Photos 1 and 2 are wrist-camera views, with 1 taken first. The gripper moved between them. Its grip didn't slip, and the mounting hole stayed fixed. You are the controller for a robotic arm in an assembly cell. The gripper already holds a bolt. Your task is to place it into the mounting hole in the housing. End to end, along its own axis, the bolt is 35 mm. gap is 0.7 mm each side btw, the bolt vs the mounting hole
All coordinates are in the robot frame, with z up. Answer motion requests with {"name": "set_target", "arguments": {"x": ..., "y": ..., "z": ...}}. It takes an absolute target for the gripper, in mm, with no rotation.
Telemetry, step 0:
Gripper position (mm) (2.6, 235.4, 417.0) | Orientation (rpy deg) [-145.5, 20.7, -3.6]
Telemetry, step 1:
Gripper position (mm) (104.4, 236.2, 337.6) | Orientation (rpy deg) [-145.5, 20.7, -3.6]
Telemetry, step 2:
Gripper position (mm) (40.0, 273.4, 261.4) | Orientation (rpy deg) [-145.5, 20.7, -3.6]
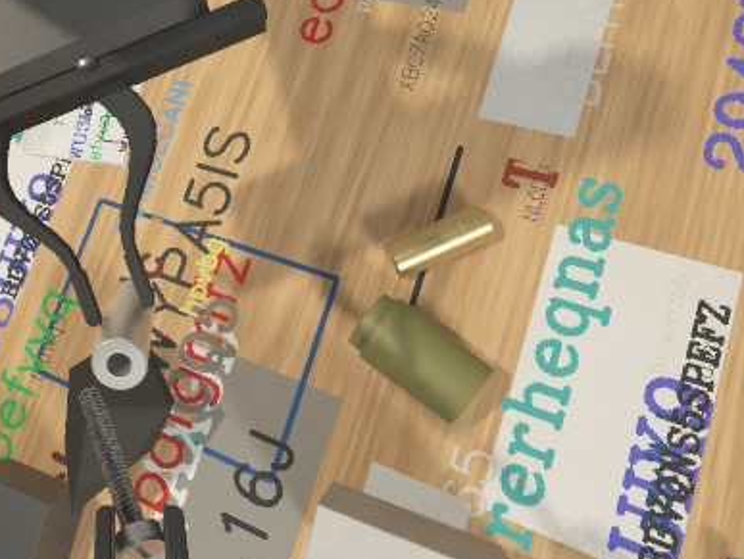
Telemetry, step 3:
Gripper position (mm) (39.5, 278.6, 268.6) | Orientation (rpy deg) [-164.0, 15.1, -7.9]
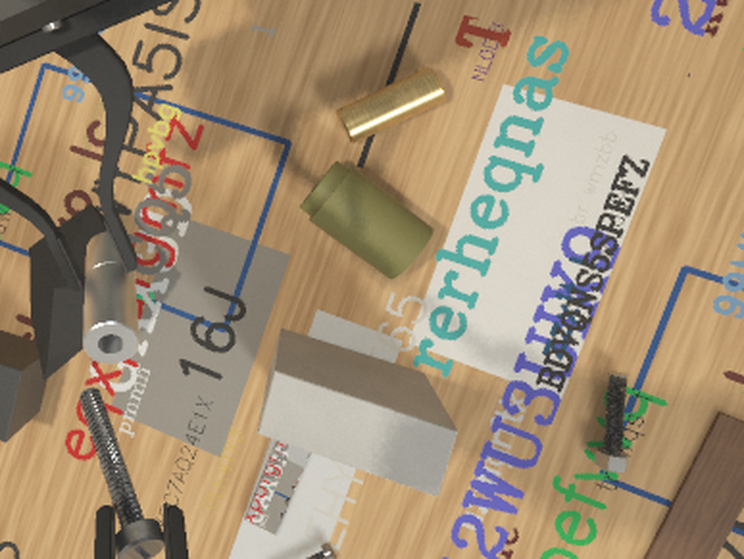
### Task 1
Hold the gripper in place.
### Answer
{"name": "set_target", "arguments": {"x": 39.5, "y": 278.6, "z": 268.6}}
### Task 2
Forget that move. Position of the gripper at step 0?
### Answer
(2.6, 235.4, 417.0)
